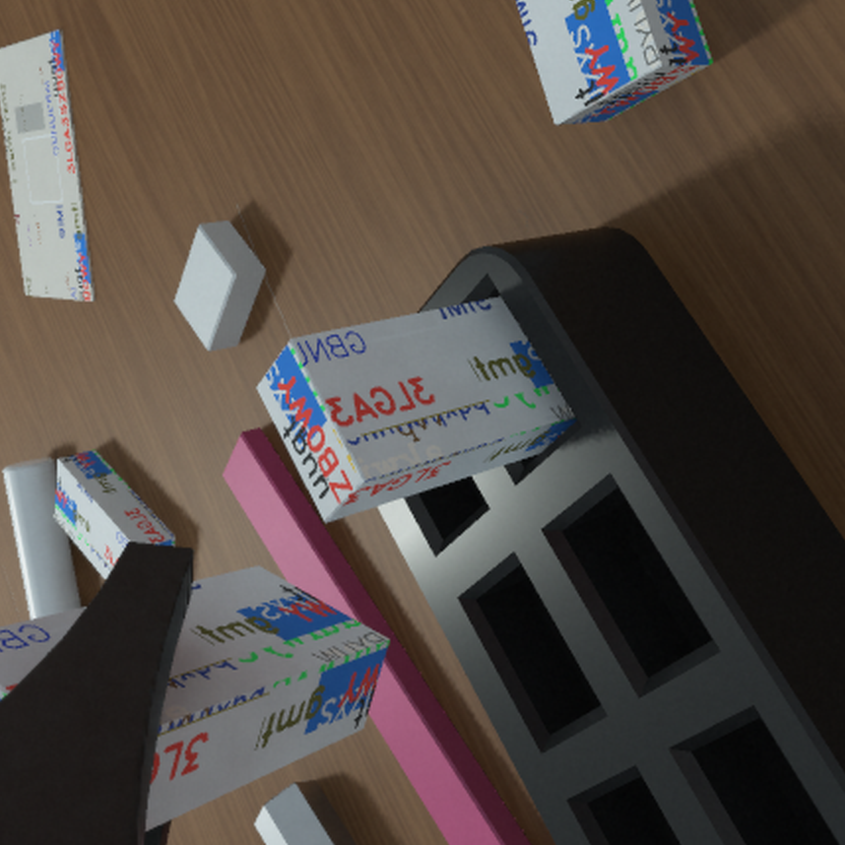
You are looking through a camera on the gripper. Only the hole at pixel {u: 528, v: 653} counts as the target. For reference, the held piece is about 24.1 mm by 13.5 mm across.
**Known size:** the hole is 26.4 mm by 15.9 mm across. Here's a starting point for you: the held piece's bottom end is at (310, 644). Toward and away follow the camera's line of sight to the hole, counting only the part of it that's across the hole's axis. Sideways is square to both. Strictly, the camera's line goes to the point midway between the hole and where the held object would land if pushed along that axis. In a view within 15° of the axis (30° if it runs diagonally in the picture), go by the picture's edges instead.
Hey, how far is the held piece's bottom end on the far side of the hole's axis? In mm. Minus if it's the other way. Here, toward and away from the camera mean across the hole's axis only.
-14
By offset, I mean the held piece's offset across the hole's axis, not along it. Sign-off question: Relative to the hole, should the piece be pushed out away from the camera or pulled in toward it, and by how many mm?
Out away from the camera, 14 mm
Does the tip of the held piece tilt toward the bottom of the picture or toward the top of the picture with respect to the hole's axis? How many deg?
Down, 0.8 deg
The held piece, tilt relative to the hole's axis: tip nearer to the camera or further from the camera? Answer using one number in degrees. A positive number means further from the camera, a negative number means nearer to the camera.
20.4
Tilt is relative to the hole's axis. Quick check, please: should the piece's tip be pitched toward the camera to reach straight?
Yes
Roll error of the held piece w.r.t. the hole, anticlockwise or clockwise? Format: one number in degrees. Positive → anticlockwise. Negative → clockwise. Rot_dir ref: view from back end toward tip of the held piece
36.0
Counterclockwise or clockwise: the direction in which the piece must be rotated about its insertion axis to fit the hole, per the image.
clockwise
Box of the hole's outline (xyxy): [467, 566, 594, 739]
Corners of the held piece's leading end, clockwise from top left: (260, 565), (391, 639), (364, 728), (237, 648)
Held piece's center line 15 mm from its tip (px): (242, 667)
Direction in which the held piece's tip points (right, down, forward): [0.56, 0.01, 0.83]
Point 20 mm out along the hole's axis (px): (442, 693)
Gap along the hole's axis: 48 mm
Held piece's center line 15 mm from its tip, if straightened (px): (220, 680)
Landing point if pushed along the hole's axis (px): (541, 552)
